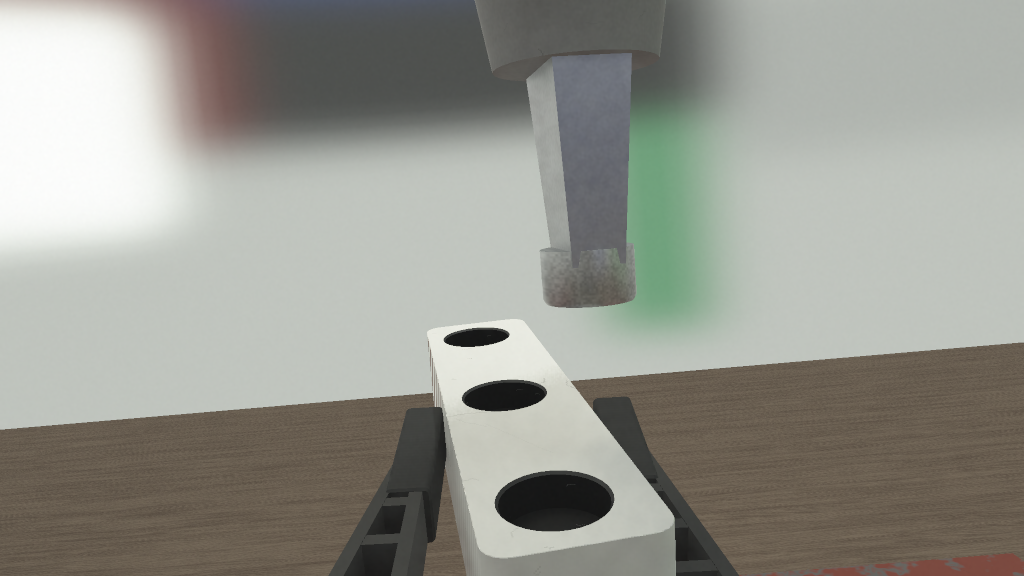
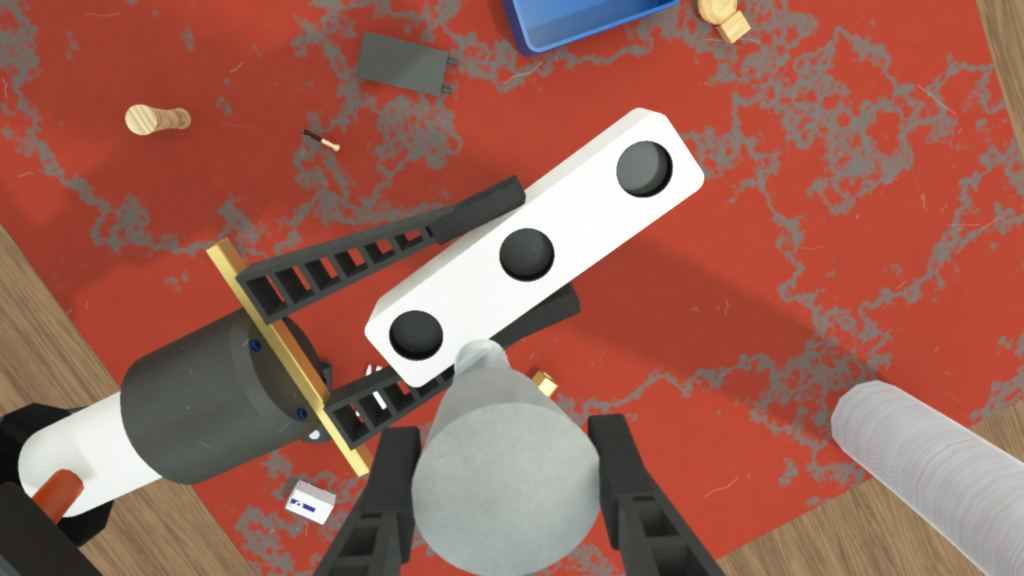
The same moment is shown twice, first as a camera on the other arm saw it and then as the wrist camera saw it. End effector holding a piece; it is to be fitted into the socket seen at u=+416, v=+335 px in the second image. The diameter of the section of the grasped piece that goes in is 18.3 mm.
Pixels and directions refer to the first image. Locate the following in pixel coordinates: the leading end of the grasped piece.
x=589, y=300
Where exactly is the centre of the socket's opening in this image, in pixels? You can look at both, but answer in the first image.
x=554, y=498
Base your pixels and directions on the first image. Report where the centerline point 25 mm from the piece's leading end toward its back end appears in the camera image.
x=581, y=172
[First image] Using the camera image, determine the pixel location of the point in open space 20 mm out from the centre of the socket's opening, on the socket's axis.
x=547, y=391
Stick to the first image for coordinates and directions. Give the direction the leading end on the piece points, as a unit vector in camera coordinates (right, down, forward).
[0.08, 0.99, 0.13]
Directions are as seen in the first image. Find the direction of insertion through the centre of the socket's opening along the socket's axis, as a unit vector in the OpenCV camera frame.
[0.07, 0.97, 0.22]
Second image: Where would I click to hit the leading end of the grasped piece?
x=480, y=363
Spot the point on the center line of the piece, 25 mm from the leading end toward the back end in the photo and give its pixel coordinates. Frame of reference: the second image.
x=487, y=391
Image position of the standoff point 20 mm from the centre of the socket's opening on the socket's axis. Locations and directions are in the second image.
x=411, y=356
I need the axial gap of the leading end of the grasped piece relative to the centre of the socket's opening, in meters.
0.0296 m
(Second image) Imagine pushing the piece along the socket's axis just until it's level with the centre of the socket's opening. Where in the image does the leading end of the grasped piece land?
x=481, y=332
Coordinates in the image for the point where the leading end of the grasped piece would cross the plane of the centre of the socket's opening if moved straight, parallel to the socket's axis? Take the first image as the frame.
x=596, y=439
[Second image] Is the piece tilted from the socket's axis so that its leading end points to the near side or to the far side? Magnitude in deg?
Far side, 3.4°
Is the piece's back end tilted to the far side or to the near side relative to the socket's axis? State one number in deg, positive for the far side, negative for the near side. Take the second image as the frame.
-3.4
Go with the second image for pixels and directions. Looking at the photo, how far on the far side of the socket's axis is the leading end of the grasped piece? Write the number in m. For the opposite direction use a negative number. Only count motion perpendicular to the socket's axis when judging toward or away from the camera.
-0.0048
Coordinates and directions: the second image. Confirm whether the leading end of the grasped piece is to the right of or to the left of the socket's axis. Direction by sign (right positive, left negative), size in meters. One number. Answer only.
0.0244
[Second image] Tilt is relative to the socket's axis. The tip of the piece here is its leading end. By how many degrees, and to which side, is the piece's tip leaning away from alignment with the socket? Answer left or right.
4.3 degrees, left
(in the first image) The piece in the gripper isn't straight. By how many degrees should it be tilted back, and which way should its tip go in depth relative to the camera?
5.4°, tip away from the camera
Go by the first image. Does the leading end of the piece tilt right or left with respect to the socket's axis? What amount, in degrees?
Right, 0.6°
